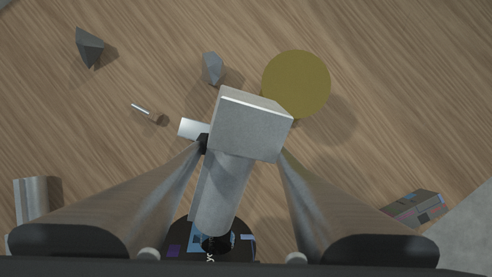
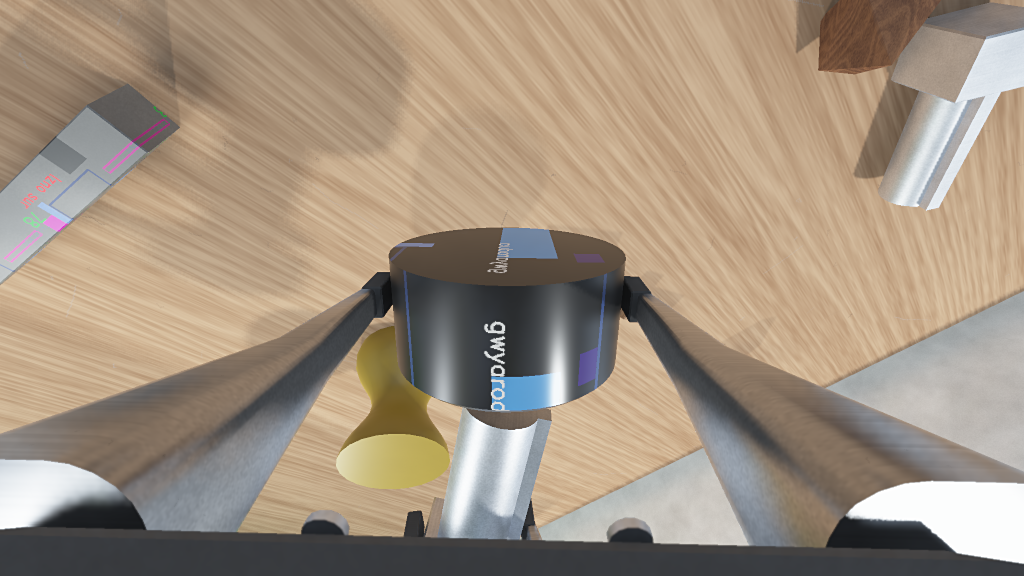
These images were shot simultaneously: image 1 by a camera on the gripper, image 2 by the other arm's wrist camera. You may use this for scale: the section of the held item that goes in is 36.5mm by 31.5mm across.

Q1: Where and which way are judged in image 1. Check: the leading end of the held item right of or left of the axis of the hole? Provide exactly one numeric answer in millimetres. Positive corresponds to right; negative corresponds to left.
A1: -5.4
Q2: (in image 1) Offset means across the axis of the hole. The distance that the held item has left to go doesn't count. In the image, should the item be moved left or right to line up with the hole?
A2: Right
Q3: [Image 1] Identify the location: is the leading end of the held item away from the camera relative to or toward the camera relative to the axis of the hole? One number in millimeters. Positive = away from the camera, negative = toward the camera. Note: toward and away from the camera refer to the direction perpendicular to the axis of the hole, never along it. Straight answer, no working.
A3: -3.5
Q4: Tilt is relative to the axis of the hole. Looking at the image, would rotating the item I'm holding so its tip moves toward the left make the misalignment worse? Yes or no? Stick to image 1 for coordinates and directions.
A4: Yes
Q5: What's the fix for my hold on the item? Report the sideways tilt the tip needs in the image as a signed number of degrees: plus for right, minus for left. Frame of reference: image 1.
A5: 10.9°
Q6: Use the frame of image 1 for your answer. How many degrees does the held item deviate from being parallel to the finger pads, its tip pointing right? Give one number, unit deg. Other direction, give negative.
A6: -15.9
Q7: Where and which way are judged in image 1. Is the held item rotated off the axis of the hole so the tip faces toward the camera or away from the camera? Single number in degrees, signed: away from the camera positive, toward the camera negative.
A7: 1.2
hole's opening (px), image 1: (217,239)
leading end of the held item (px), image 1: (212,220)
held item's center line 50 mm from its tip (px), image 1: (229,170)
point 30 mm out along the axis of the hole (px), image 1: (220,211)
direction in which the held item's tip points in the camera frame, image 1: [-0.31, 0.89, 0.34]
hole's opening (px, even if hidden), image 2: (488,350)
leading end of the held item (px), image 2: (502,405)
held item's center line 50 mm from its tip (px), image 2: (480,500)
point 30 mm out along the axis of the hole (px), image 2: (489,413)
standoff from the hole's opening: 23.4 mm
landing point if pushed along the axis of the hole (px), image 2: (502,354)
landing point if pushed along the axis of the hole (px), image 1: (211,242)
